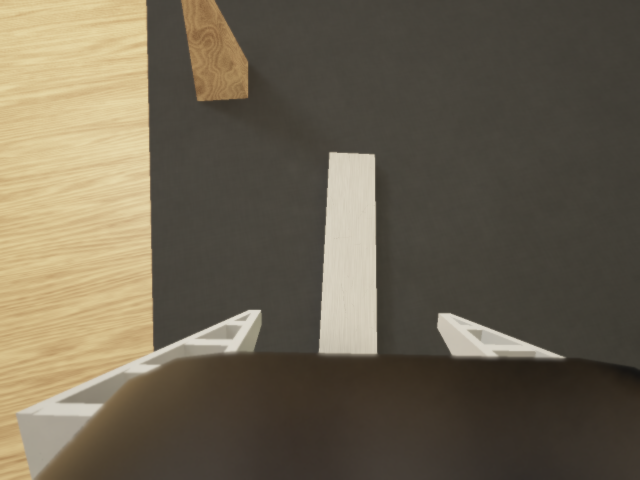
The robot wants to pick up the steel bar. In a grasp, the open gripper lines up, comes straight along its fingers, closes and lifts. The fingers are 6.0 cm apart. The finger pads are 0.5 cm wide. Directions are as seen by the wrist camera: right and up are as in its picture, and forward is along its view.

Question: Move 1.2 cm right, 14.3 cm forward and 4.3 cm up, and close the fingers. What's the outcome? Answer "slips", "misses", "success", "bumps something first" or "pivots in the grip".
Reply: success
